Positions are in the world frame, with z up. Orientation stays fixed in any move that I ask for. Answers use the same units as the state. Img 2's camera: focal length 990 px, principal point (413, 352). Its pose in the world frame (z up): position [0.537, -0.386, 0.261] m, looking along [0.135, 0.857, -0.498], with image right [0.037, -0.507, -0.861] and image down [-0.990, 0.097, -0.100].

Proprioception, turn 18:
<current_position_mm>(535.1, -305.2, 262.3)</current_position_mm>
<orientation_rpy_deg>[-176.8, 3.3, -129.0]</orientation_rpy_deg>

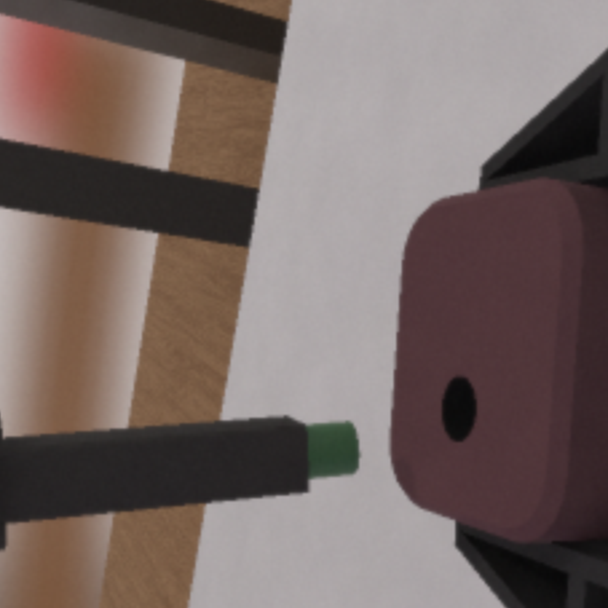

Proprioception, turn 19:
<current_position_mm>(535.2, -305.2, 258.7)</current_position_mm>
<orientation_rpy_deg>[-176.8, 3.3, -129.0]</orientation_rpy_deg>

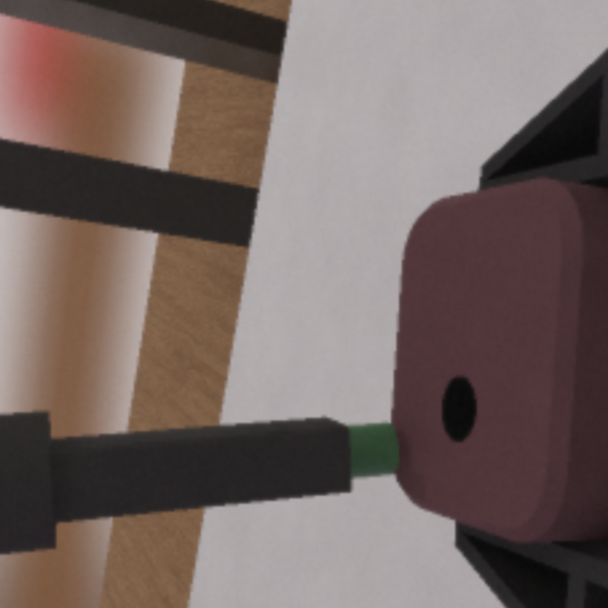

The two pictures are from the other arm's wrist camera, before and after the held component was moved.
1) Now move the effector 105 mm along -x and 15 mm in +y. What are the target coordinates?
(430.2, -290.2, 258.7)

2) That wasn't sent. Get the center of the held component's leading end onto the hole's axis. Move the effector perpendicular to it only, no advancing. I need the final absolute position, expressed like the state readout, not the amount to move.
(538.0, -315.0, 259.0)

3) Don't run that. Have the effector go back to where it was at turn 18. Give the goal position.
(535.1, -305.2, 262.3)
